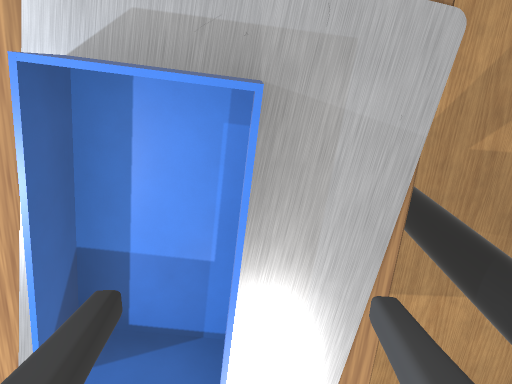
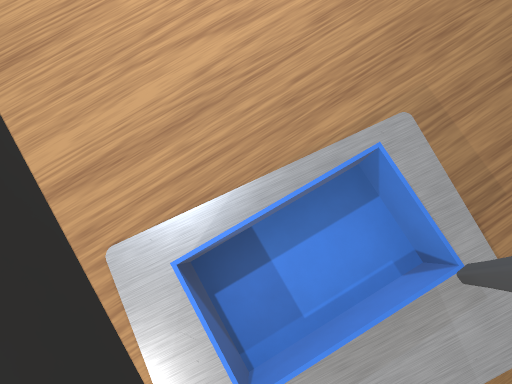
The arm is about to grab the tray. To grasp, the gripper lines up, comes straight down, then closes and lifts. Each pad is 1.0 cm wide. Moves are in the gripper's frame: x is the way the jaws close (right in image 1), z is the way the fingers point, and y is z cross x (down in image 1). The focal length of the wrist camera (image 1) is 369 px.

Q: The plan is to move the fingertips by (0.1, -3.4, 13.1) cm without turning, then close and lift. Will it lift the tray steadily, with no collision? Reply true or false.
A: true

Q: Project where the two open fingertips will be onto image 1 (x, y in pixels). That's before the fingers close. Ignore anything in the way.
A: (193, 119) and (312, 122)

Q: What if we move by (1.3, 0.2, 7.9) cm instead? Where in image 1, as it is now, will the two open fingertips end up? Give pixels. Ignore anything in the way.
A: (203, 209) and (347, 213)

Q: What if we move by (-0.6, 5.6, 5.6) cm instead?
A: (159, 331) and (307, 335)

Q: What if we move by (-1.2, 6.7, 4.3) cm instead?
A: (140, 371) and (296, 374)

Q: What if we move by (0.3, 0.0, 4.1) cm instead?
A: (164, 238) and (345, 243)

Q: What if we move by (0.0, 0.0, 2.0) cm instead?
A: (141, 266) and (352, 271)

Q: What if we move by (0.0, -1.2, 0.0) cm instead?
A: (118, 263) and (376, 269)
